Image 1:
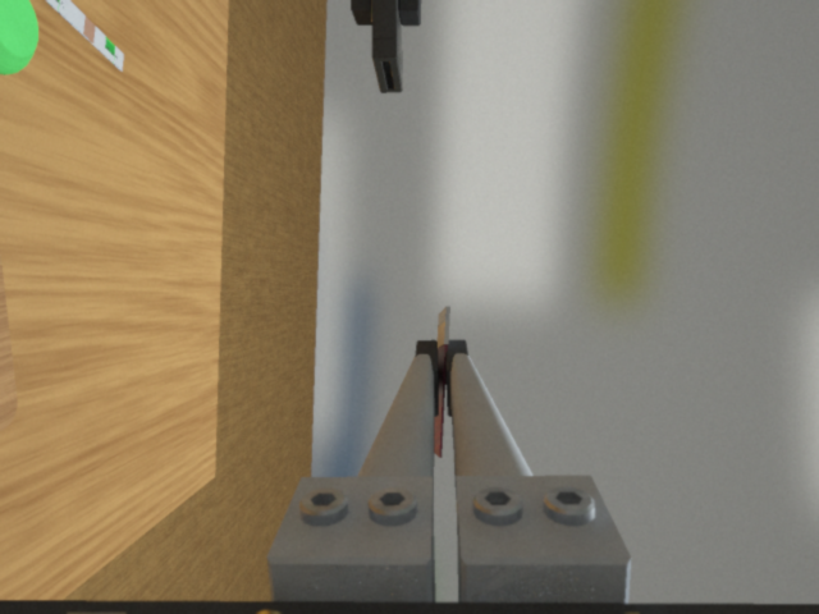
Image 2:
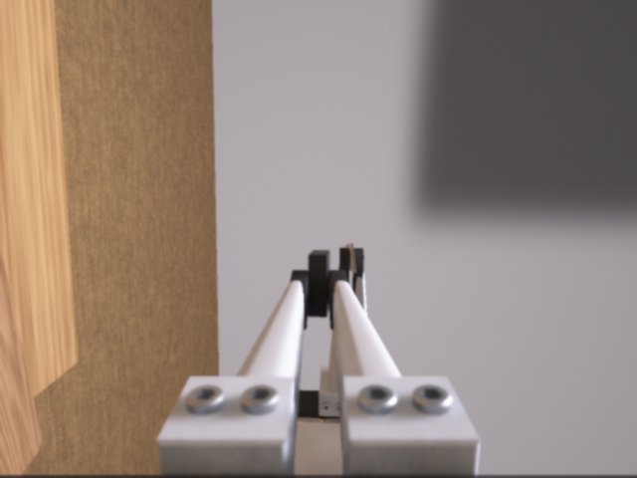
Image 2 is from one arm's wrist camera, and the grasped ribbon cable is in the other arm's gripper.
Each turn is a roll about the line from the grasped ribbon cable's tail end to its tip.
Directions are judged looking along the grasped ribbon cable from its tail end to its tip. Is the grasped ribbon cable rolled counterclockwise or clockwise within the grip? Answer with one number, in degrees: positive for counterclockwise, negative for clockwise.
-7
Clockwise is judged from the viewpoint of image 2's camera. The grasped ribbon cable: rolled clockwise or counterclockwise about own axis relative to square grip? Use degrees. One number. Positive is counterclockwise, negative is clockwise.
7
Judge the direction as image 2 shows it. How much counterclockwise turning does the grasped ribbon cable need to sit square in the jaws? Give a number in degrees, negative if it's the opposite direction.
-7
